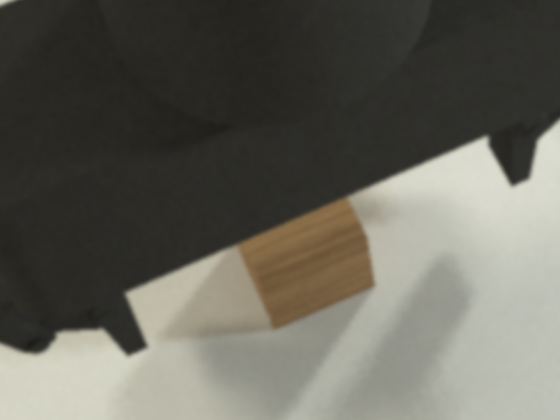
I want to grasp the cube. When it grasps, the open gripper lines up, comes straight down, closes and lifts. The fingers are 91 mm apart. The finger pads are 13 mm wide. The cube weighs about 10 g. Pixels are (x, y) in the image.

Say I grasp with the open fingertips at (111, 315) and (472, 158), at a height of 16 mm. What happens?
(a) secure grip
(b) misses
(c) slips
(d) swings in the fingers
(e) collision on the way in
a
